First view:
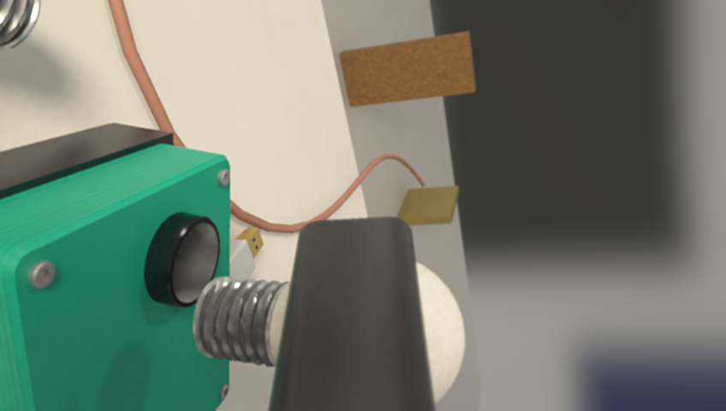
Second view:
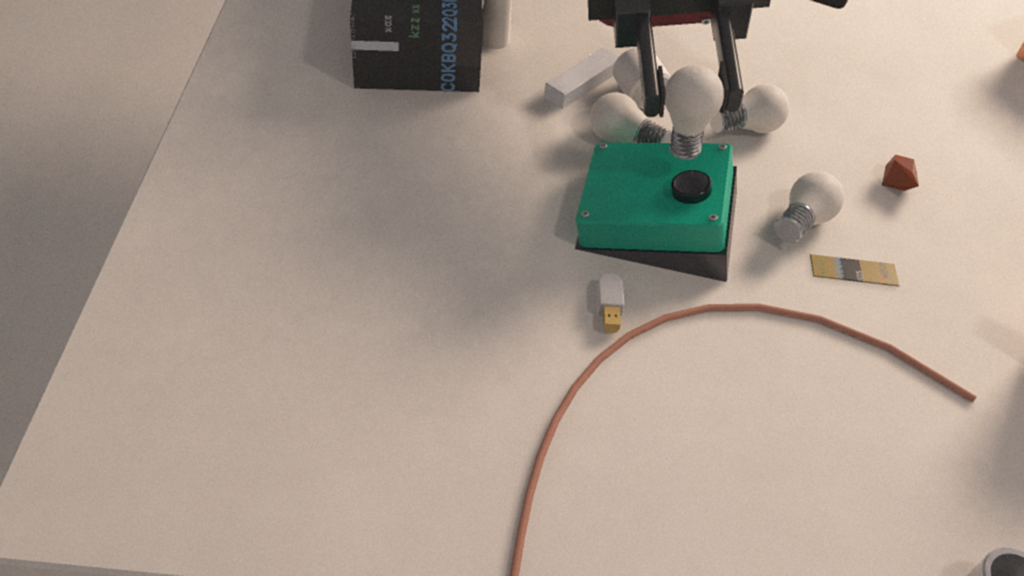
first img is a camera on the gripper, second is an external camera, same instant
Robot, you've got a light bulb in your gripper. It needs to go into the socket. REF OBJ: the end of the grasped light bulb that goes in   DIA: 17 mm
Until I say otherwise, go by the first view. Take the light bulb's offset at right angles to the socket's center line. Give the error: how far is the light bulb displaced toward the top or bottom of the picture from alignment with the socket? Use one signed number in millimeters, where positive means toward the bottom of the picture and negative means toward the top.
+10.2 mm
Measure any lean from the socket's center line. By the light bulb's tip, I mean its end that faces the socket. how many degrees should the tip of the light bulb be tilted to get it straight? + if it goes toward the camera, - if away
+6.6°
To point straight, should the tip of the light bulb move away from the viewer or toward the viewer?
toward
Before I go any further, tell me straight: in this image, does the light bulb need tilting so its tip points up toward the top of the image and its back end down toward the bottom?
Yes
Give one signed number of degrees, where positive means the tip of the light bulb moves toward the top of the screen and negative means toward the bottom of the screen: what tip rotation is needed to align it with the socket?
6.8
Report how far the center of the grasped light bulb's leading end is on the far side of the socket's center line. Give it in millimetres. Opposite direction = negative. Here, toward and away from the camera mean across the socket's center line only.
-7.8
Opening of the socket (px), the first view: (196, 262)
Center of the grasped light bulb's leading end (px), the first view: (215, 316)
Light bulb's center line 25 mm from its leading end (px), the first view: (327, 329)
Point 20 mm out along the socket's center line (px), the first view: (277, 281)
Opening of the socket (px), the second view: (691, 182)
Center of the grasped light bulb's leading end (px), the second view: (684, 150)
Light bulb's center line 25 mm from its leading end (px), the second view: (690, 112)
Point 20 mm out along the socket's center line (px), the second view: (689, 153)
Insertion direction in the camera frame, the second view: [0.17, 0.68, 0.71]
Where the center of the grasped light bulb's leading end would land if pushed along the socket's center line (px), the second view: (685, 167)
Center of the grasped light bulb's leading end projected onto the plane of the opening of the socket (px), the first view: (165, 303)
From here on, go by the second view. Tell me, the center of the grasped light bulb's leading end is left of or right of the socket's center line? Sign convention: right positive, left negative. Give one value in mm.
-2.3
